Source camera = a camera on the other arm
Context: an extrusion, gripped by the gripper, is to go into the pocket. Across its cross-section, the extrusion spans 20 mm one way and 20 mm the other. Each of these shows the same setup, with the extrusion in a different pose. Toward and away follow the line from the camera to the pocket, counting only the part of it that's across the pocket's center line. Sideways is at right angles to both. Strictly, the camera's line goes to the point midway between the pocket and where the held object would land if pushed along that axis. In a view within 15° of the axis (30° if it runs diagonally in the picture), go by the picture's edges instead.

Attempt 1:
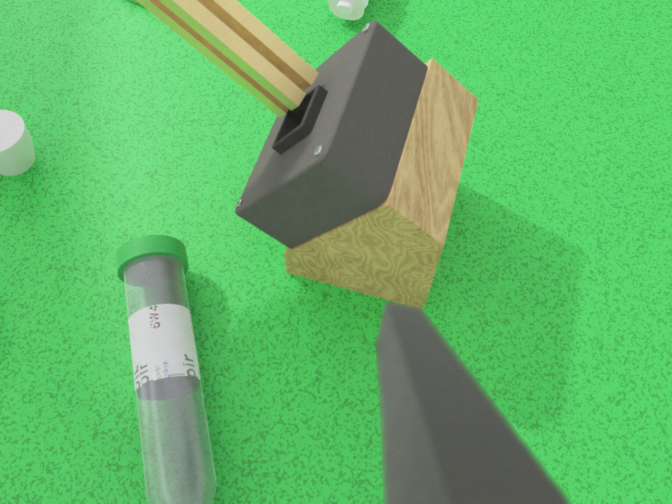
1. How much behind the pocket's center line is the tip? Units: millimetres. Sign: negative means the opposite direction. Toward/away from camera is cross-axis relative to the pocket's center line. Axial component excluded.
12.9
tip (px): (298, 95)

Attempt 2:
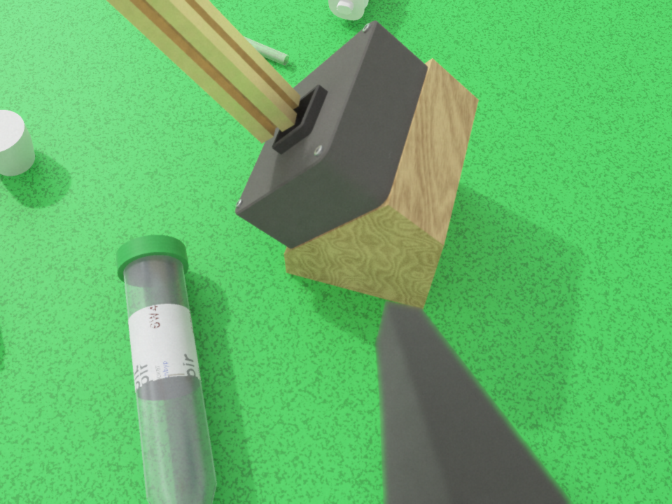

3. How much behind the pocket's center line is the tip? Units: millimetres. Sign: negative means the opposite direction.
5.5
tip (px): (281, 119)

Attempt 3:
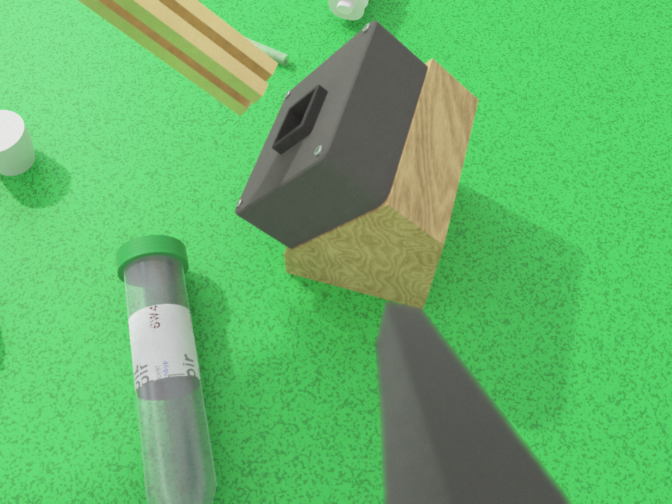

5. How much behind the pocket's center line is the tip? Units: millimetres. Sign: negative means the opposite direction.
0.5
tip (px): (258, 90)

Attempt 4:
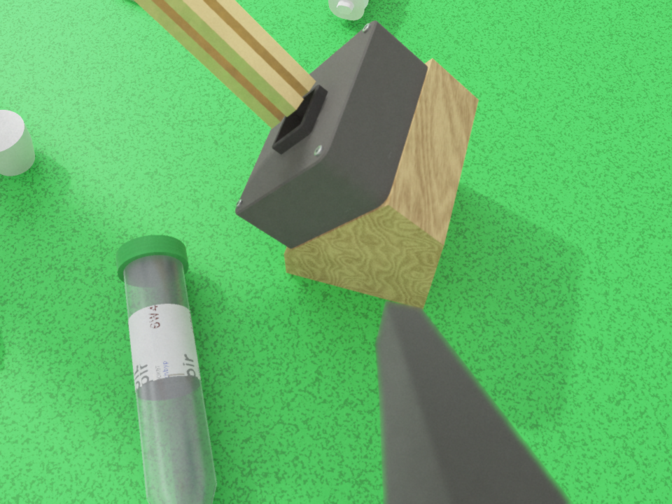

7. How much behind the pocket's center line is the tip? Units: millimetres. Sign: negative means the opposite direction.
-4.5
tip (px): (293, 105)

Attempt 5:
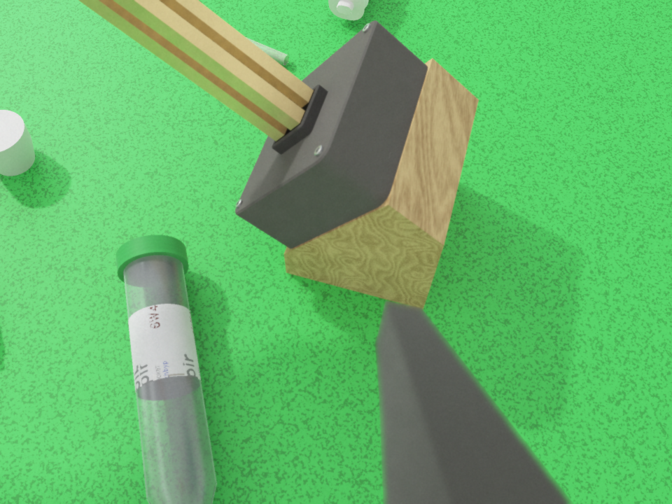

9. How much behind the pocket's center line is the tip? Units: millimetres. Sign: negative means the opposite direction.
0.0
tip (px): (294, 116)

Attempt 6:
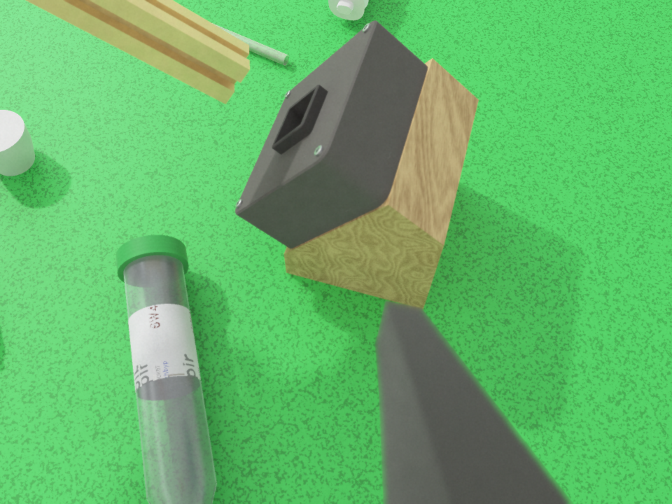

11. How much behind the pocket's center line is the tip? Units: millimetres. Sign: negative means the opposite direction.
3.9
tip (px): (237, 74)
